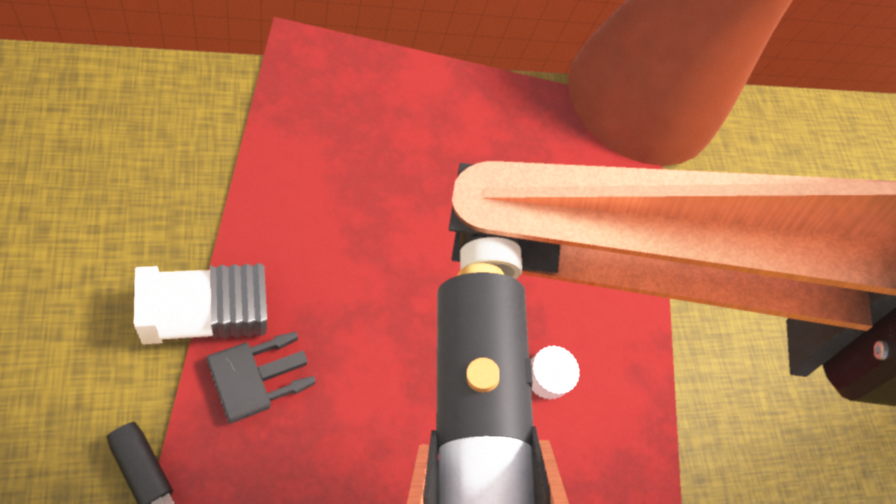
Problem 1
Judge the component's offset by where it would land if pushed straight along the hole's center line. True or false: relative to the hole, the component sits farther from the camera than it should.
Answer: False
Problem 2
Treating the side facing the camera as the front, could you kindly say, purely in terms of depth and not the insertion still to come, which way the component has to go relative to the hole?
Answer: Toward the back
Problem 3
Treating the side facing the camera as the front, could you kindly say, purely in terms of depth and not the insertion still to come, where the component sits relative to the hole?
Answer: In front of it
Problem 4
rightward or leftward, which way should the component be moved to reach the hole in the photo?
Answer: rightward
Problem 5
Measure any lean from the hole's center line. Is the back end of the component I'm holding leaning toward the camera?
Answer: Yes.
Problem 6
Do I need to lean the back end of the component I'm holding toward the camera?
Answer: No.
